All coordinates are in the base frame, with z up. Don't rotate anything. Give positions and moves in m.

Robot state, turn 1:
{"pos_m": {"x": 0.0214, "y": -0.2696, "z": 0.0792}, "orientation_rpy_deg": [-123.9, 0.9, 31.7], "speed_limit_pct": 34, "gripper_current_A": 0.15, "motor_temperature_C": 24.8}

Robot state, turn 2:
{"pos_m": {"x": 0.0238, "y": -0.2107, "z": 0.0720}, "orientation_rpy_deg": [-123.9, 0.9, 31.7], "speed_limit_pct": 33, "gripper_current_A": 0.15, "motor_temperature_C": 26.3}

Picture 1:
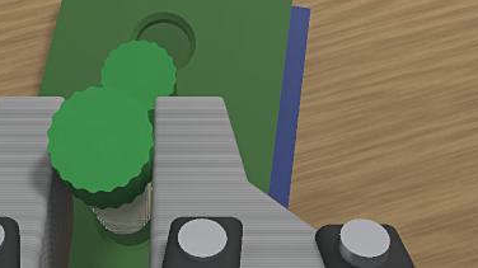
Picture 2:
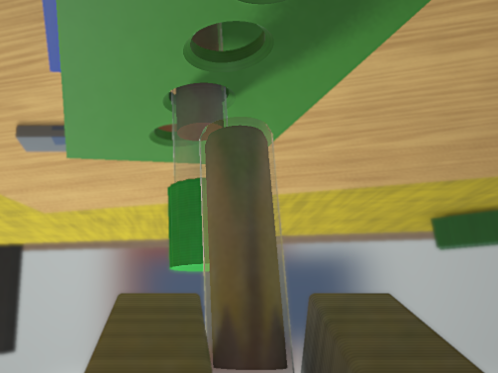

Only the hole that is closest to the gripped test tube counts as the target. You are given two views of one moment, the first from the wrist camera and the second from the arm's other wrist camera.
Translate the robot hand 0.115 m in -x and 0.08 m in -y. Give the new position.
{"x": -0.0912, "y": -0.2907, "z": 0.0720}

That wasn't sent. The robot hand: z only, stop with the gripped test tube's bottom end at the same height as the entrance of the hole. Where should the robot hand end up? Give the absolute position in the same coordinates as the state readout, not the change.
{"x": 0.0238, "y": -0.2107, "z": 0.0600}

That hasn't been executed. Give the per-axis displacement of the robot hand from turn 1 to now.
{"x": 0.0024, "y": 0.0589, "z": -0.0072}

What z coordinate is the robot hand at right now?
0.0720
